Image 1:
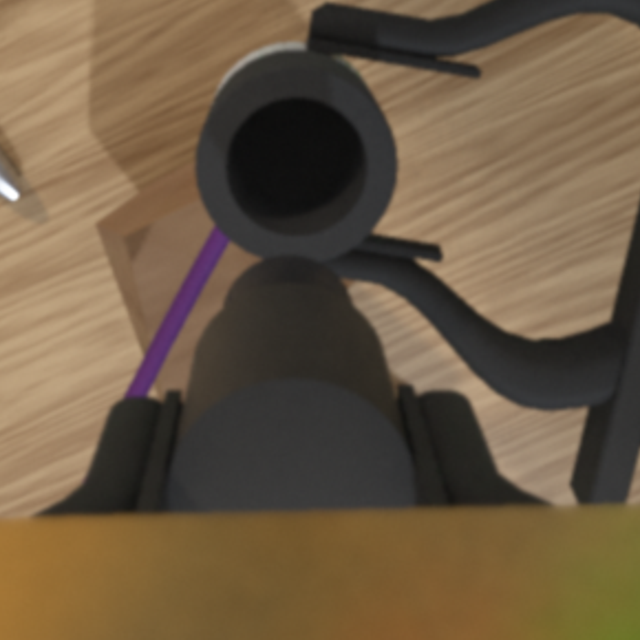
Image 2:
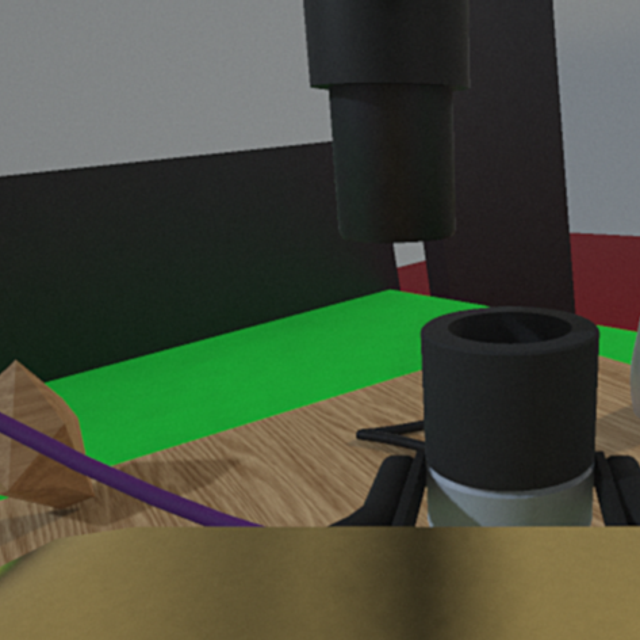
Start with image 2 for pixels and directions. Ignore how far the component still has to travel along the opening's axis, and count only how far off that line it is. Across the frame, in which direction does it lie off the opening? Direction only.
left

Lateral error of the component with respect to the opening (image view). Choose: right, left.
Left

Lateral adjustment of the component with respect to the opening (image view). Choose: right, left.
Right
